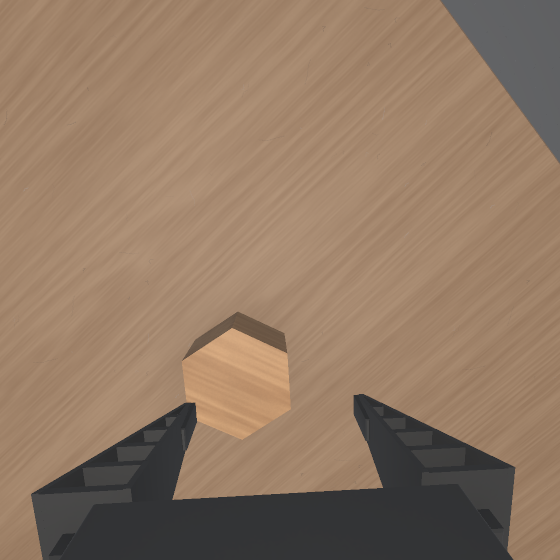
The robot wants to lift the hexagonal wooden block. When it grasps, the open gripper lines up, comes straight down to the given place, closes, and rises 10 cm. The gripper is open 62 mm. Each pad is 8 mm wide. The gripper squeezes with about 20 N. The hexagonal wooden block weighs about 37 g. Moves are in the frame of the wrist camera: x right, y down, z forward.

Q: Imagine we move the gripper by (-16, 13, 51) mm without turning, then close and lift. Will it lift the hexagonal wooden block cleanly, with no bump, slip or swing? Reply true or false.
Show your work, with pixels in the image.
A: Open fingertips: (190, 397) and (303, 392)
Their height above the table: 7 mm
Way in: clear.
The fingers overlap it by 22 mm from their tips.
Width at the pads: 48 mm
Once gripped, the pads press on it about 15° from head-on.
Weight: about 37 g
Center of mass: (239, 372), 17 mm horizontally from the middle of where it's gripped
The pads can hold that.
Answer: true

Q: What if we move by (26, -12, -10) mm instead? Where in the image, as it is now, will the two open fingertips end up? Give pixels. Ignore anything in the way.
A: (260, 389) and (428, 381)

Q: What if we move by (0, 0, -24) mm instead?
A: (177, 441) and (369, 431)

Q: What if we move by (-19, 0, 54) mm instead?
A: (186, 373) and (297, 368)

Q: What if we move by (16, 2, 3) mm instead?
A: (238, 414) and (391, 407)

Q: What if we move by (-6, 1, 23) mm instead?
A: (195, 395) and (329, 388)

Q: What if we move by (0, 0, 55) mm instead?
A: (221, 372) and (331, 367)

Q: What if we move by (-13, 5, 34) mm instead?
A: (187, 393) and (312, 387)

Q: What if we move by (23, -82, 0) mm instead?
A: (256, 202) and (412, 197)
